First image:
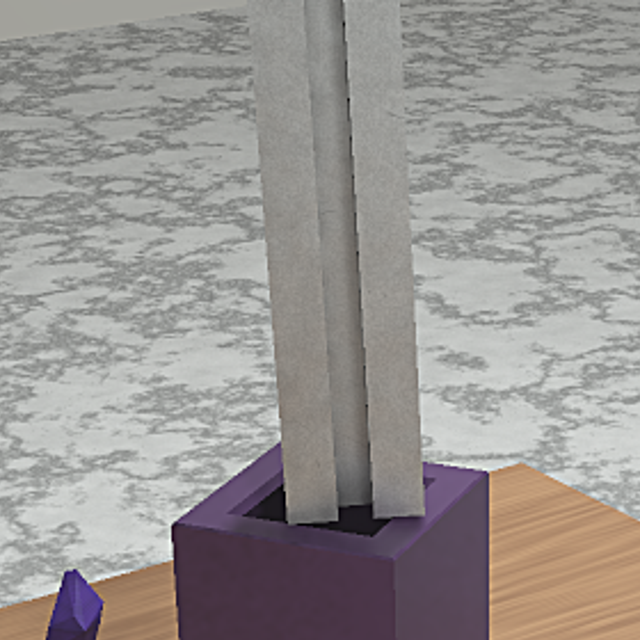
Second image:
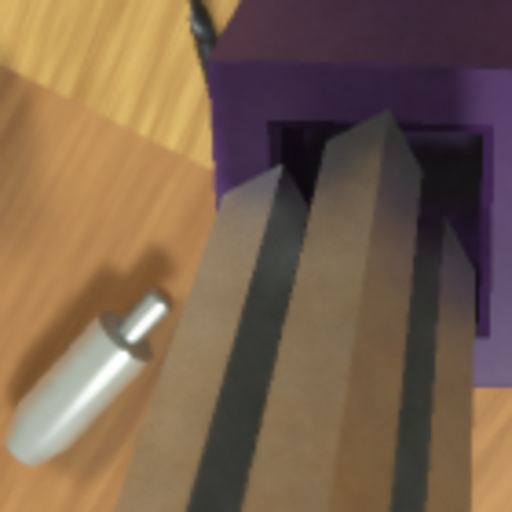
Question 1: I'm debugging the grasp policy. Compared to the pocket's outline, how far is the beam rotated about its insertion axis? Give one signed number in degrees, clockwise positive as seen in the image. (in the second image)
-28°

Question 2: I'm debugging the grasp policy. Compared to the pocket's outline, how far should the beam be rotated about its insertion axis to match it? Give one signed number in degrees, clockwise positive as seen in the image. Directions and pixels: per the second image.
28°

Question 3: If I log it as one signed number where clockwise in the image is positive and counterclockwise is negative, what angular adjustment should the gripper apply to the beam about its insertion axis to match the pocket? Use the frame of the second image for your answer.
28°

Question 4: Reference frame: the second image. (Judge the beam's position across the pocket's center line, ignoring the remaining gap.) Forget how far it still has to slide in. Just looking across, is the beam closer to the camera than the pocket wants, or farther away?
farther away

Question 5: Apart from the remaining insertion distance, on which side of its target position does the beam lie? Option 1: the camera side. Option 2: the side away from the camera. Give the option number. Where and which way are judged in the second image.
2

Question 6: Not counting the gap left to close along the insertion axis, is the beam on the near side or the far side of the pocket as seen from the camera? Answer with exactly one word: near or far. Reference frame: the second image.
far

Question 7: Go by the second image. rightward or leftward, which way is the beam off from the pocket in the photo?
leftward

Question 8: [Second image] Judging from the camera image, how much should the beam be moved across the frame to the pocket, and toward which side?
3.2 mm toward the right

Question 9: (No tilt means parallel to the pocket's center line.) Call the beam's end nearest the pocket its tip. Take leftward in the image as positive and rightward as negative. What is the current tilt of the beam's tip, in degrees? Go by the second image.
2°

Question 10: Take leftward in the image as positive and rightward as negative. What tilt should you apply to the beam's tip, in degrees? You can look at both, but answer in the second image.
-2°

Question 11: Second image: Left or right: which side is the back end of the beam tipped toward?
Right
